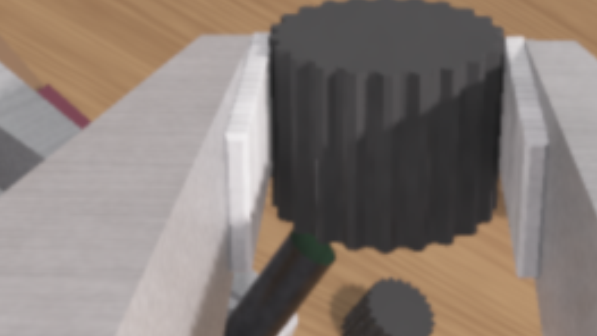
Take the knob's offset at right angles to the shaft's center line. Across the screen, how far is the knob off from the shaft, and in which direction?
3.5 mm to the right

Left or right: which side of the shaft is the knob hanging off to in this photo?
right

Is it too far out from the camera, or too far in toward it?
Too far out from the camera, 1.5 mm.

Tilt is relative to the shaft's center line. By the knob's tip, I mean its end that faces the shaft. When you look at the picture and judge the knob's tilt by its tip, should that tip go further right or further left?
The tip should go further left.

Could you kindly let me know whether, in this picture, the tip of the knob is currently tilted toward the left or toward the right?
The tip is tilted toward the right.

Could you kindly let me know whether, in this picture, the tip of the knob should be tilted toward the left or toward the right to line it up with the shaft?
The tip should be tilted toward the left.
